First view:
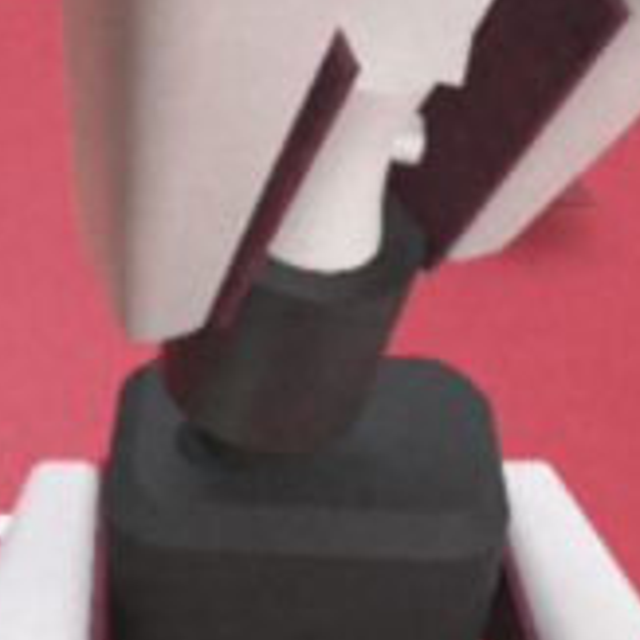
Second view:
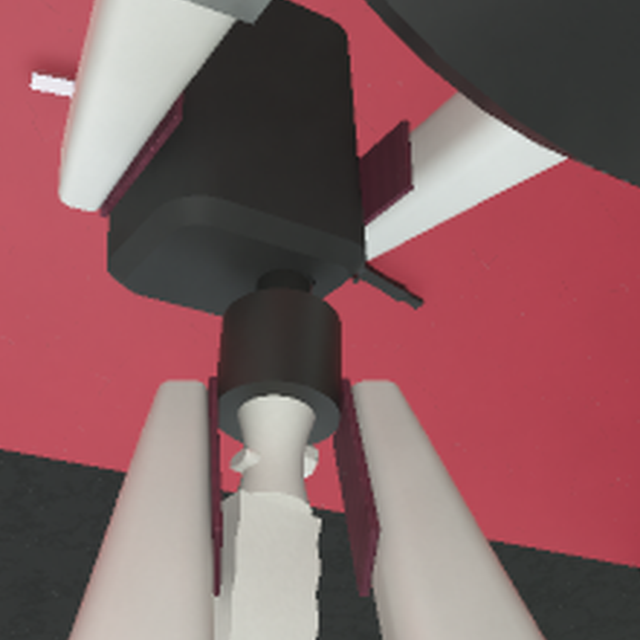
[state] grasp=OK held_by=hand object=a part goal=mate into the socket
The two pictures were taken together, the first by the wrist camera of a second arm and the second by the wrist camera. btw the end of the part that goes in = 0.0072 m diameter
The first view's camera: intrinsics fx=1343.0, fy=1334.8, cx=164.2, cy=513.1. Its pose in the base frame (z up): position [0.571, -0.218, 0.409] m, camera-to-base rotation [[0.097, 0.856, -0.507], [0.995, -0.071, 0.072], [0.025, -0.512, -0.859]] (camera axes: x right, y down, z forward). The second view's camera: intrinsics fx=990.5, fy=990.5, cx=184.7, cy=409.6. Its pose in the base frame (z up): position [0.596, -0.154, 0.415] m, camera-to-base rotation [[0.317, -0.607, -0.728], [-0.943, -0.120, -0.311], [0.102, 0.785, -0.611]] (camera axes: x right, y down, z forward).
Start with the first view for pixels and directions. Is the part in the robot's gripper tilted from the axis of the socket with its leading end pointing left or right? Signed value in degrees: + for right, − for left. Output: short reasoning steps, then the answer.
Leading end at [242, 438]
30 mm back along its center line: [350, 93]
If it were straight, that would be at [259, 56]
The difference has a component of 91.0 px right
At about 16.83 px/mm, that's 91.0 / 16.83 = 5.4 mm
Its back end leans asin(5.4 / 30) = 10° that way, so its leading end points left
Answer: -10
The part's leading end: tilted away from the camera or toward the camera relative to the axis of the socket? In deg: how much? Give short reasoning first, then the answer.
If it were straight, the part would be seen about 51° from end-on
It's seen about 45° from end-on
Its back end leans 51 - 45 = 6° toward the camera, so its leading end points away from the camera
Answer: 6° away
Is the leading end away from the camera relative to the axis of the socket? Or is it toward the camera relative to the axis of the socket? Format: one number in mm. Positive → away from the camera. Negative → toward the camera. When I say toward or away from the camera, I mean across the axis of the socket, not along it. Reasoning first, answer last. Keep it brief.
The first view: leading end at [242, 438], socket at [223, 439]
The second view: leading end at [283, 286], socket at [286, 284]
Let g be the gap along the axis, d the offset away from the first view's camera, and s the offset to the right in the first view
s ≈ 1.4 mm
In the first view it looks 0.1 mm out along the axis: 0.77 g + 0.63 d - 0.01 s = 0.1
In the second view it looks -0.3 mm across the axis (right is positive): -0.58 d - 0.81 s = -0.3
Solving: g = 1.3 mm, d = -1.4 mm
Answer: -1.4
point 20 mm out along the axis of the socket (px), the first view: [231, 209]
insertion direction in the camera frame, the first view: [0.00, 0.74, 0.68]
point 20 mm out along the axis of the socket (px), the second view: [293, 424]
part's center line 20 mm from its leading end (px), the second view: [276, 414]
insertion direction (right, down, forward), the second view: [-0.01, -0.93, 0.38]
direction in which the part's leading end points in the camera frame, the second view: [0.10, -0.84, 0.54]
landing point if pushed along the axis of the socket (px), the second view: [283, 277]
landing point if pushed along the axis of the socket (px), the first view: [241, 451]
